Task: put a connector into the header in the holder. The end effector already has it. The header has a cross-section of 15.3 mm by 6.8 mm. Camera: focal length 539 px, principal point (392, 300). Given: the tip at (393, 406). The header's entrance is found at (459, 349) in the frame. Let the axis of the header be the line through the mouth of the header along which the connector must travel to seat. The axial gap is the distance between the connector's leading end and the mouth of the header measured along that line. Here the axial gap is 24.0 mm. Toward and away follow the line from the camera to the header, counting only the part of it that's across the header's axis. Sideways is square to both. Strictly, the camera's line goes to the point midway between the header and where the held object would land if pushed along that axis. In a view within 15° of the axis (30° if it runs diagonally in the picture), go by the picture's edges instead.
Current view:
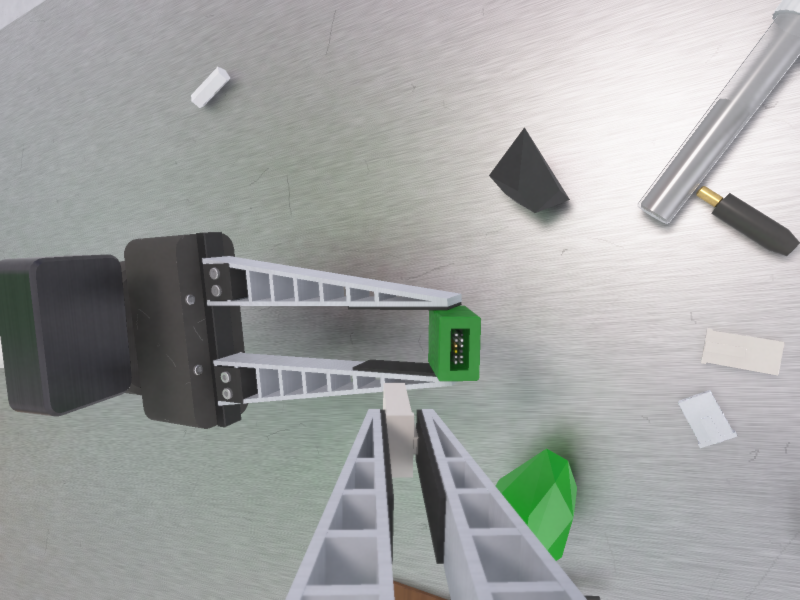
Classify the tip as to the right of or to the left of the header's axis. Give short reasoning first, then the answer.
Tip at (393, 406), header at (459, 349)
Gap along the axis ≈ 24.0 mm
Pushed straight in, it lands at (387, 381)
Its miss has a component of 79.0 px left
Scale that way ≈ 2.85 px/mm
Offset = 79.0 / 2.85 = 27.7 mm
So: Left

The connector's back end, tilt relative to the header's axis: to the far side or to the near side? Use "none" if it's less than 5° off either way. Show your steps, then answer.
If it were straight, the connector would be seen about 21° from end-on
It's seen about 20° from end-on
Its back end leans 21 - 20 = 1° to the near side, so its tip points to the far side
So: none

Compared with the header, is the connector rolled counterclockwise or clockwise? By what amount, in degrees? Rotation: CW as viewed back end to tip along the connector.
Clockwise, 1°

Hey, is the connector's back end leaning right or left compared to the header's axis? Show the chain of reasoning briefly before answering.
Tip at (393, 406)
20 mm back along its center line: (397, 431)
If it were straight, that would be at (400, 432)
The difference has a component of 2.2 px left
At about 3.7 px/mm, that's 2.2 / 3.7 = 0.6 mm
Its back end leans asin(0.6 / 20) = 2° that way, so its tip points right
So: Left

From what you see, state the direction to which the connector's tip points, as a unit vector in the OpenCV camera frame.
[-0.05, -0.15, 0.99]

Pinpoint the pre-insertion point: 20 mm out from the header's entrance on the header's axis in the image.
(473, 365)
